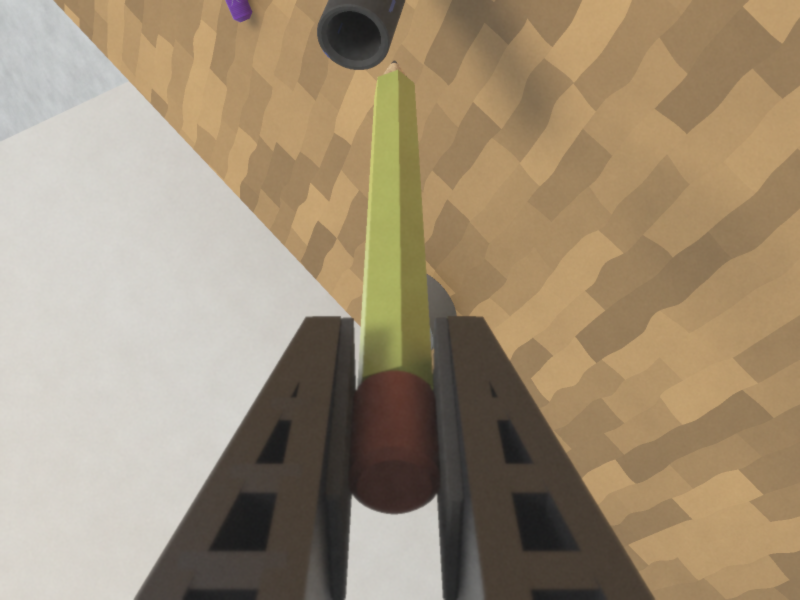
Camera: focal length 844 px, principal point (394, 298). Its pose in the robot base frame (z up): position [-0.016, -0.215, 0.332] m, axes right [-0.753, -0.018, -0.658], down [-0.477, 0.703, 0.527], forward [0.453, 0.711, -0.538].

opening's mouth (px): (352, 39)
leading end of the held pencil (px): (394, 62)
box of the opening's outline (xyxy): [325, 13, 380, 63]
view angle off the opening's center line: 35 degrees
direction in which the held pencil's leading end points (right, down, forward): [0.00, -0.54, 0.84]
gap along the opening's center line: 9.6 mm
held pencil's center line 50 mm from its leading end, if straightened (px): (351, 195)
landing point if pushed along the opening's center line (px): (401, 41)

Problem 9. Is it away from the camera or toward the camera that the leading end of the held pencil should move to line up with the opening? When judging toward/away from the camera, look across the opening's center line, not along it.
away

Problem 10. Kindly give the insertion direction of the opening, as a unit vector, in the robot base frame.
[0.50, -0.08, -0.86]

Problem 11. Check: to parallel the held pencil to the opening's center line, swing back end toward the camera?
no

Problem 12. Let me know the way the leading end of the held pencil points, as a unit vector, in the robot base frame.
[0.64, 0.22, -0.74]

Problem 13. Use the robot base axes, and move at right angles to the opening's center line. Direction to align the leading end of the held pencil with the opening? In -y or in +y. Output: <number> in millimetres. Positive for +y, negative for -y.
1.0

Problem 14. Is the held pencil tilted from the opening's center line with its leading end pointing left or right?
left

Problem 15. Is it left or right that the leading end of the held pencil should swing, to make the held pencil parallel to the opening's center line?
right

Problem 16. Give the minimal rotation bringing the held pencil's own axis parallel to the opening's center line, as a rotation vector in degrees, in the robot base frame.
[-15, 10, -10]
